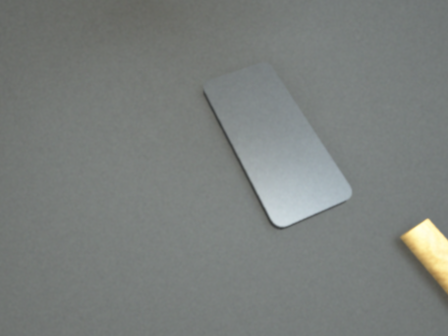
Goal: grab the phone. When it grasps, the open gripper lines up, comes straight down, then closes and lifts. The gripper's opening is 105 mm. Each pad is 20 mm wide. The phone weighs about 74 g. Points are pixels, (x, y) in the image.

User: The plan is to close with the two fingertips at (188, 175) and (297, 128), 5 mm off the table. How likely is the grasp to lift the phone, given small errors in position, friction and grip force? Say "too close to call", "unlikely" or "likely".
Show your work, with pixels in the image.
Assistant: Way in: a finger hits the phone at (305, 135).
Answer: unlikely
